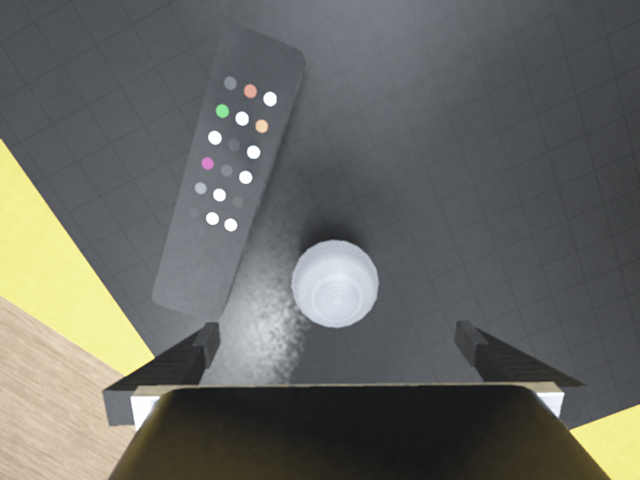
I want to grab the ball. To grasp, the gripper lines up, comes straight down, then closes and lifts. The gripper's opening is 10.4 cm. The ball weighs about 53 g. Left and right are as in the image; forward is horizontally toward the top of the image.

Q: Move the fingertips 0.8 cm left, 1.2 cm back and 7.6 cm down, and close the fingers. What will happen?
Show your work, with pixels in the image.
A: Open fingertips: (239, 288) and (397, 287)
Their height above the table: 2.5 cm
Way in: clear.
The fingers overlap it by 3.1 cm from their tips.
Width at the pads: 5.4 cm
Once gripped, the pads press on it head-on.
Weight: about 53 g
Center of mass: (334, 283), 0.5 cm horizontally from the middle of where it's gripped
The pads can hold that.
Answer: It's held firmly, and lifts cleanly.

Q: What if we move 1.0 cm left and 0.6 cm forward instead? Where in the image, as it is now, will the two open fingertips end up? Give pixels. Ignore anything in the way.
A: (195, 321) and (433, 320)

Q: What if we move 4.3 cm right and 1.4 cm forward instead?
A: (318, 302) and (557, 301)
